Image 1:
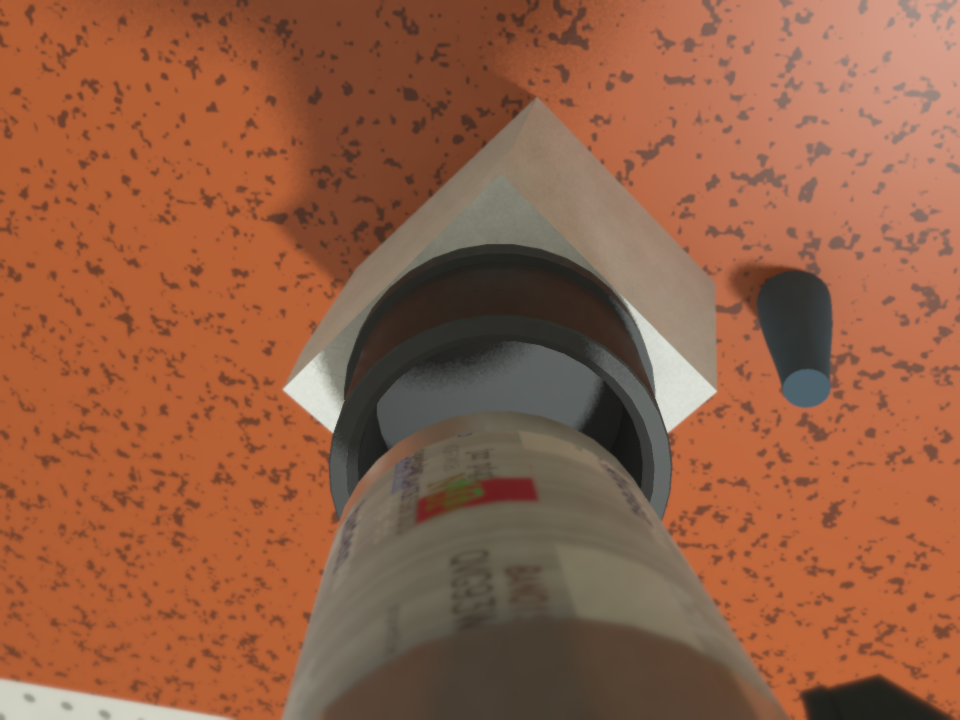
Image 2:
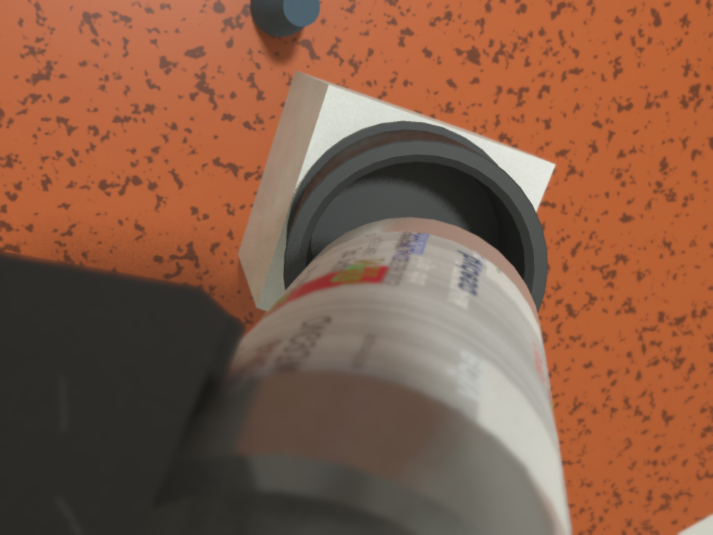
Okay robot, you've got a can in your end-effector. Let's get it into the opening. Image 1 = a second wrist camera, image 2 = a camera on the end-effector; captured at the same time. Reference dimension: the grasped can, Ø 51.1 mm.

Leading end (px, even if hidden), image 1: (495,566)
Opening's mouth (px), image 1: (499,478)
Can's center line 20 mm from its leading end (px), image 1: (504,622)
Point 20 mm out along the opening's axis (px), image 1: (500,532)
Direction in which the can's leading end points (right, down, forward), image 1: [-0.04, -0.18, 0.98]
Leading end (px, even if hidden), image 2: (411,338)
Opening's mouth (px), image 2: (416,273)
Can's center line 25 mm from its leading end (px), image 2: (395,391)
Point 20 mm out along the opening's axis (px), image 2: (424,296)
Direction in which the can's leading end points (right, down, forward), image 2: [0.18, -0.28, 0.94]
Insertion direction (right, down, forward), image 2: [-0.02, -0.25, 0.97]
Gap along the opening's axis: 39 mm
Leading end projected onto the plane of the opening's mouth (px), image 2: (398,286)
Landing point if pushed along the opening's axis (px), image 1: (495,453)

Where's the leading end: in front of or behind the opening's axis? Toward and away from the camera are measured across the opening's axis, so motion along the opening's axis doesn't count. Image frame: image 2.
Behind

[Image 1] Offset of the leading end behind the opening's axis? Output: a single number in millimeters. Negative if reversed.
-5
